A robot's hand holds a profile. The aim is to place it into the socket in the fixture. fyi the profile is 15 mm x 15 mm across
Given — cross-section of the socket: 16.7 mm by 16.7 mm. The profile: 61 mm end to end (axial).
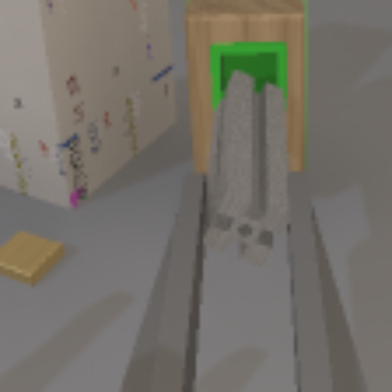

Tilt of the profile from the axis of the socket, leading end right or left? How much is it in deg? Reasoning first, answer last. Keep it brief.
Leading end at (248, 101)
50 mm back along its center line: (246, 201)
If it were straight, that would be at (246, 201)
The difference has a component of 0.0 px left
At about 4.39 px/mm, that's 0.0 / 4.39 = 0.0 mm
Its tail end leans asin(0.0 / 50) = 0° that way
Answer: 0°
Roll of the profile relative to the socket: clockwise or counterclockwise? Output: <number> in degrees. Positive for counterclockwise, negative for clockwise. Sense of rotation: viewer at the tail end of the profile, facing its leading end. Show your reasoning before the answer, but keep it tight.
Across its leading end, its midline runs from (224, 91) to (272, 111)
Matched to the socket, that would run from (221, 102) to (275, 100)
So it's rolled about 26° clockwise
Answer: -26
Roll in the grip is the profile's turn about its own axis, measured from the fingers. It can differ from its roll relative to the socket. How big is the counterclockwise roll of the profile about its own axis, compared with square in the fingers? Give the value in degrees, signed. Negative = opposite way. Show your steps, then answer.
Across its leading end, its midline runs from (224, 91) to (272, 111)
Square in the fingers, that would run from (221, 102) to (275, 100)
So it's rolled about 26° clockwise
Answer: -26
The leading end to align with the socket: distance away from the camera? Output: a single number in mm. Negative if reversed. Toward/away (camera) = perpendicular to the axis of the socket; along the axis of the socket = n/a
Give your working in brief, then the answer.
Leading end at (248, 101), socket at (249, 79)
Gap along the axis ≈ 10.2 mm
Pushed straight in, it lands at (248, 85)
Its miss has a component of 6.1 px away from the camera
Scale that way ≈ 3.07 px/mm
Offset = 6.1 / 3.07 = 2.0 mm
Answer: -2.0
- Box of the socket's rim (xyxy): [219, 53, 277, 105]
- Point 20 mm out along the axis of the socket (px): (248, 111)
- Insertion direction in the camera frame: [-0.06, -0.51, 0.86]
